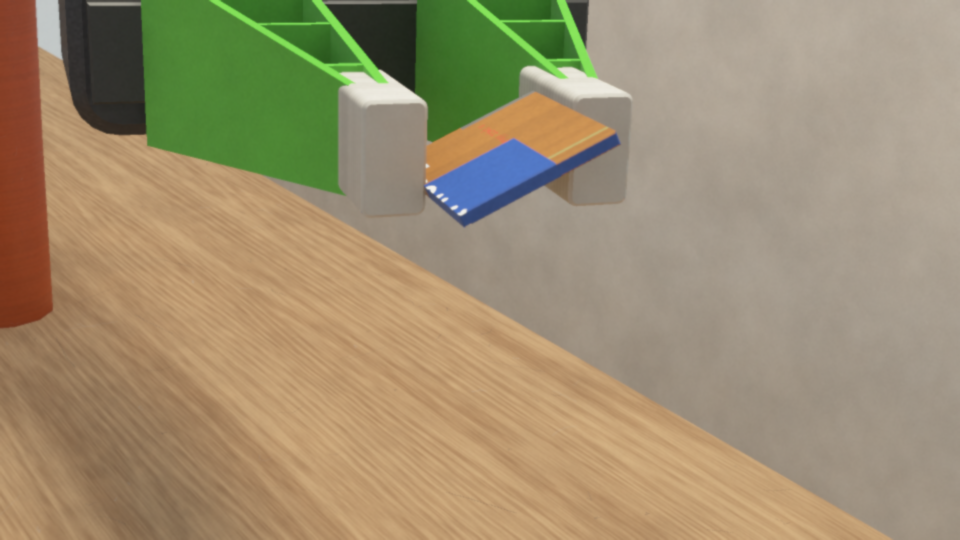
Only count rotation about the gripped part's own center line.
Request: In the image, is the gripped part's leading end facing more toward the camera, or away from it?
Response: toward
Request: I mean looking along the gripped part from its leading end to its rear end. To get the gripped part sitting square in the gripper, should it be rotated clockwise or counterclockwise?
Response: clockwise
